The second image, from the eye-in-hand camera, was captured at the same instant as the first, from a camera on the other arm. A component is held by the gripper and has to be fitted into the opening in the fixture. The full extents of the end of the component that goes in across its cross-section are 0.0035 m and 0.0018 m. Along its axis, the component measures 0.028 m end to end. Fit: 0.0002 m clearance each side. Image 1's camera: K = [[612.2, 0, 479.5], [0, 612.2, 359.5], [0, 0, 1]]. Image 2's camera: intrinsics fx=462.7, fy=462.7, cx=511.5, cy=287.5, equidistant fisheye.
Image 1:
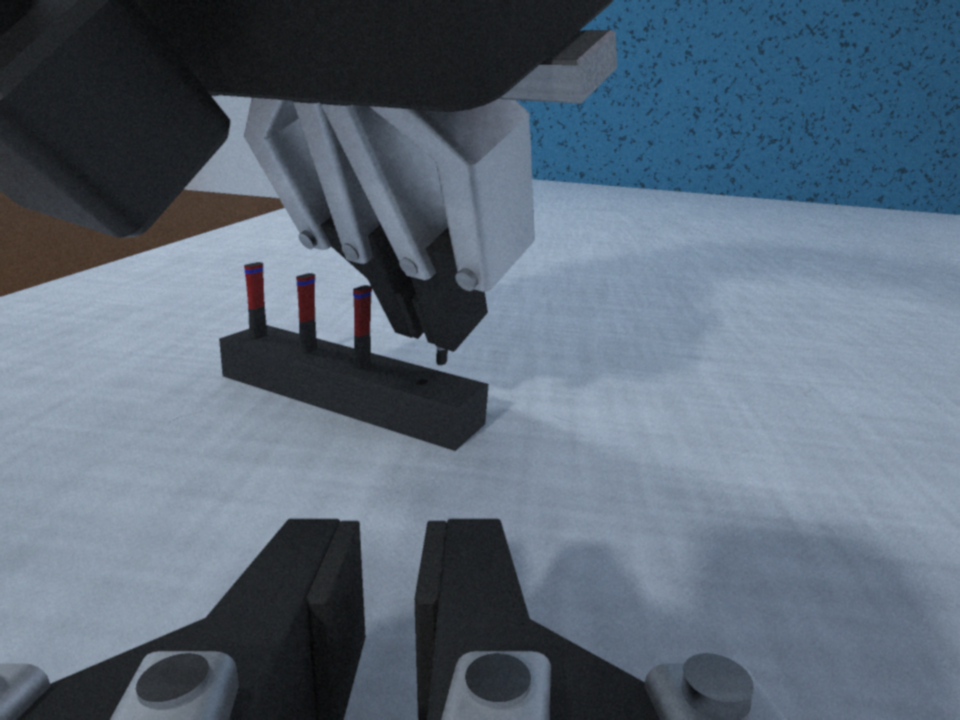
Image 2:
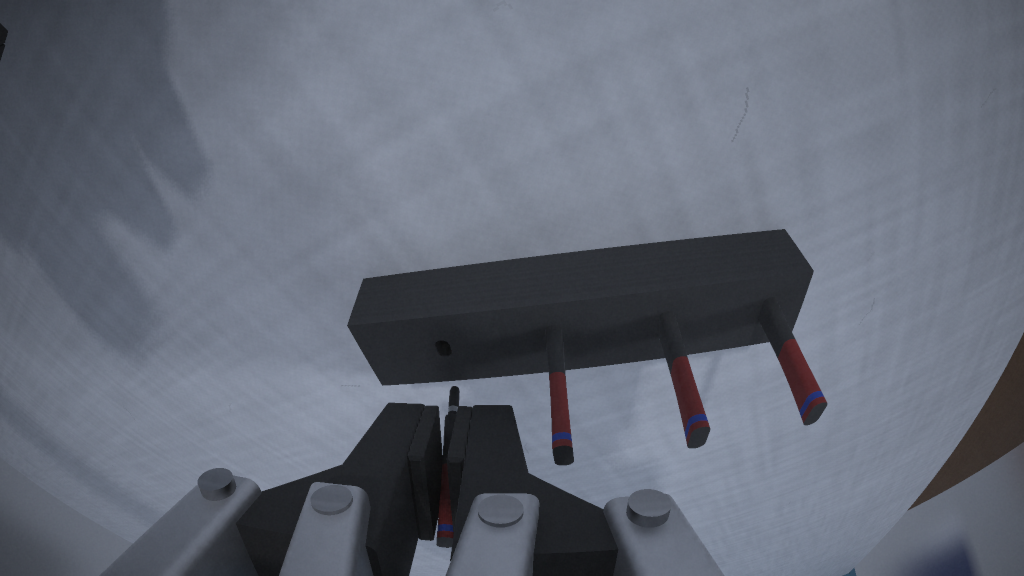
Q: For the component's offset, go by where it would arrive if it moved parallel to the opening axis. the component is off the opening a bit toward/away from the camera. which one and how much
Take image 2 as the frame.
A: away, 9 mm
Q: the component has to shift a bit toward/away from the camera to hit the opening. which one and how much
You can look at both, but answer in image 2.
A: toward, 9 mm
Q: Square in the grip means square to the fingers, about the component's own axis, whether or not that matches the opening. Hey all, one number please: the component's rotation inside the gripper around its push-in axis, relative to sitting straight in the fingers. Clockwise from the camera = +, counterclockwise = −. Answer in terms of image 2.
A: 9°
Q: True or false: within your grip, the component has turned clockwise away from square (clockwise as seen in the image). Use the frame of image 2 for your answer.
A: True
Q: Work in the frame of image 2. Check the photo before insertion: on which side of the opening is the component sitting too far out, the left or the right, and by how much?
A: The right, 3 mm
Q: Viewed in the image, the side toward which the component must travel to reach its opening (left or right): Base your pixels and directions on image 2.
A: Left
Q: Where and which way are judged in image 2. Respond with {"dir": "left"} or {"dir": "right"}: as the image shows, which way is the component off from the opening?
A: {"dir": "right"}
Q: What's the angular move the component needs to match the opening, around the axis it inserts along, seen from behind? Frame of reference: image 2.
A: 18 degrees counterclockwise
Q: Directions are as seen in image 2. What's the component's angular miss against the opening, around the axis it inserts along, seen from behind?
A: 18 degrees clockwise
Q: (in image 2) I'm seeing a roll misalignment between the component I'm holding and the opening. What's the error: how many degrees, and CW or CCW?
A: 18° CW
